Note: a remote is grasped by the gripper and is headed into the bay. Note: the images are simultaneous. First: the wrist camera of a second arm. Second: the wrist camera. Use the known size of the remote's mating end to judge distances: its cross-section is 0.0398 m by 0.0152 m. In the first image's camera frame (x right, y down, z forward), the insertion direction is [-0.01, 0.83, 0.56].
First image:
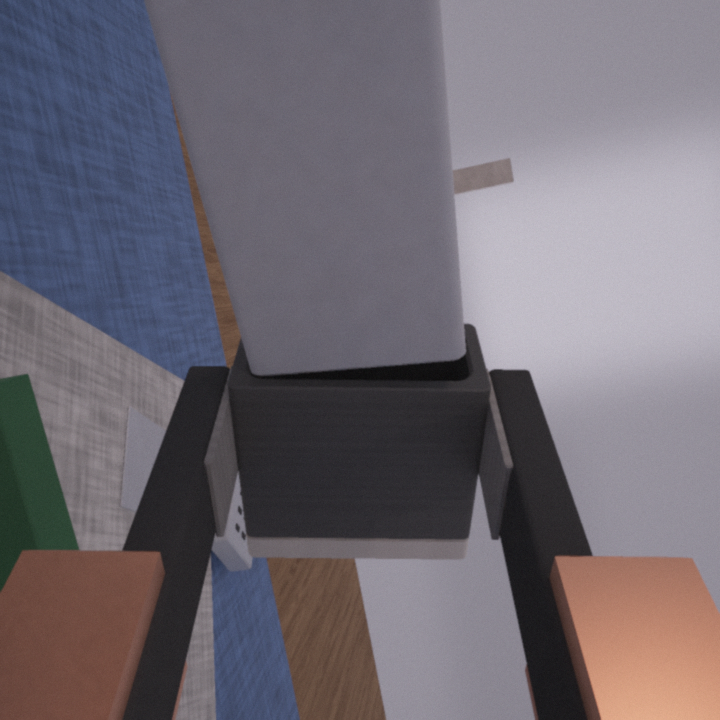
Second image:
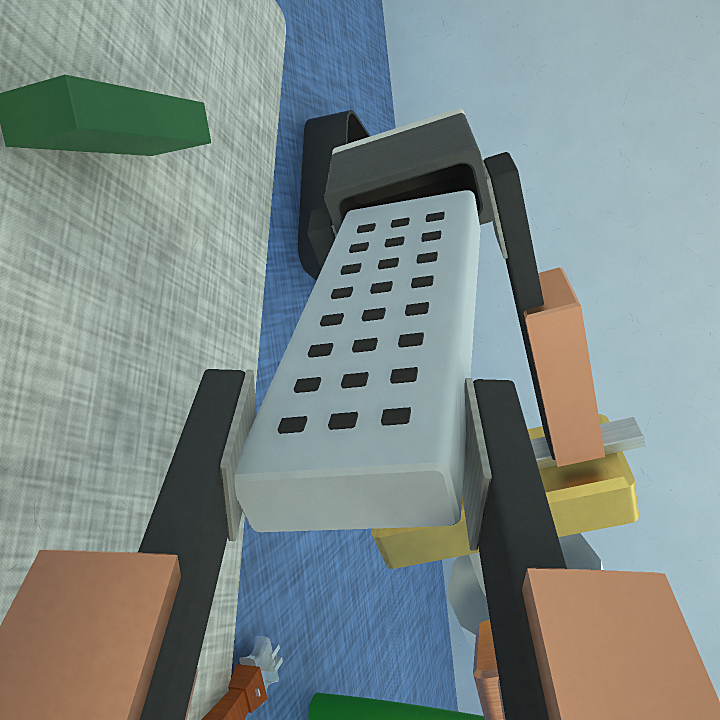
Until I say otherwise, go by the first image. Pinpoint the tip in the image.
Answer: [358, 348]

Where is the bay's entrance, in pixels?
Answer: [359, 352]

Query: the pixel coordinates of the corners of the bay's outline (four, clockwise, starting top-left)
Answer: [258, 328], [461, 330], [472, 379], [246, 376]

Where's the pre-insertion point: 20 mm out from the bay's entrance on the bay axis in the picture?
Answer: [360, 259]

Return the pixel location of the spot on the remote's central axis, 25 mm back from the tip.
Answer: [337, 225]

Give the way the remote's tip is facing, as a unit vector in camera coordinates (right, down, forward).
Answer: [0.15, 0.82, 0.55]

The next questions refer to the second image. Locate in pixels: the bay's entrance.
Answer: [409, 208]

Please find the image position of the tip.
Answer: [412, 222]

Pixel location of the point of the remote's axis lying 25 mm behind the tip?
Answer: [402, 260]

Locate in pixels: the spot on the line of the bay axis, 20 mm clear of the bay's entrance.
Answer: [412, 234]

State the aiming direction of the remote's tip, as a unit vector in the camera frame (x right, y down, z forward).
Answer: [0.17, -0.59, 0.79]

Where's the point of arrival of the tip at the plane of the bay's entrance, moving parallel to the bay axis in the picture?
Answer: [412, 218]

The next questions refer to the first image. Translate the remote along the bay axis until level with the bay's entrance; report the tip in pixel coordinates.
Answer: [358, 362]

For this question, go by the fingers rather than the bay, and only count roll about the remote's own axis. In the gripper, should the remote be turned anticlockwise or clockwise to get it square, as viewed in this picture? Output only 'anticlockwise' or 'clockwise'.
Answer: clockwise

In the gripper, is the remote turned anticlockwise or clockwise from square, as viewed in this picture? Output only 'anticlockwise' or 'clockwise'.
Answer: anticlockwise

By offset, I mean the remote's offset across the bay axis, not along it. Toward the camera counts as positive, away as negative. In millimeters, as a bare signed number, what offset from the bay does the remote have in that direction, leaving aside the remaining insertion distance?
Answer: 3.4

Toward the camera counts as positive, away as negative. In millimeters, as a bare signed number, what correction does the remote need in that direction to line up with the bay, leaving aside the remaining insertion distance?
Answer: -3.4

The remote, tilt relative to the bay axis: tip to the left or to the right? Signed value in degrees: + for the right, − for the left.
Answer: 9.0

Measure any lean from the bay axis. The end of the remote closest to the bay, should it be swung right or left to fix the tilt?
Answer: It should be swung left.

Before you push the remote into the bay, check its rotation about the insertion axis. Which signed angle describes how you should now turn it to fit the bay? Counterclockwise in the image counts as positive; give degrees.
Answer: +3.7°

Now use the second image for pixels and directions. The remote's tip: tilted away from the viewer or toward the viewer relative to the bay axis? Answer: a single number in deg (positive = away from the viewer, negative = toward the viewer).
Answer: -1.3

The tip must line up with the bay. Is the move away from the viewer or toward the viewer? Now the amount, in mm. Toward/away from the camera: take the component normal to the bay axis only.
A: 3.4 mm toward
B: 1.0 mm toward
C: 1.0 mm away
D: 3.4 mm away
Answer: A

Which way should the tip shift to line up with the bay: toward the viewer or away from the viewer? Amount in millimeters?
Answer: 3.4 mm toward
